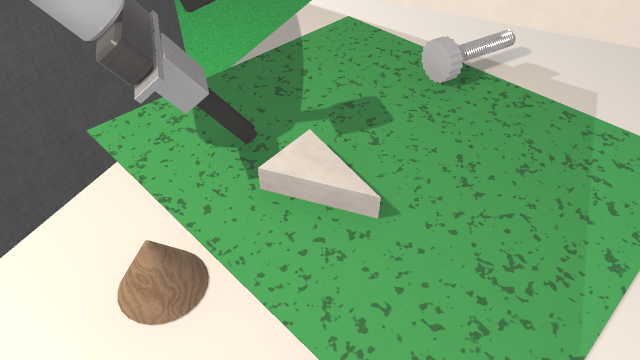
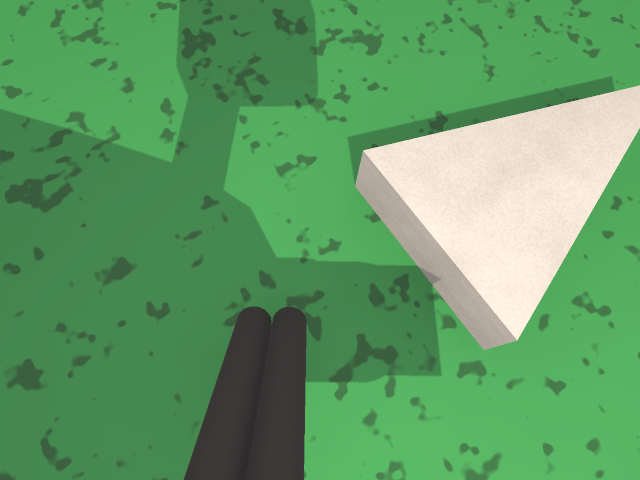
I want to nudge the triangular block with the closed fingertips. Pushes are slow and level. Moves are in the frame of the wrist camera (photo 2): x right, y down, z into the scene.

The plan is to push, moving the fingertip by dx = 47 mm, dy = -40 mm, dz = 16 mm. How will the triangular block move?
It slides, and turns clockwise by about 15° (seen from above).

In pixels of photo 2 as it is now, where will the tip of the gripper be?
(422, 194)
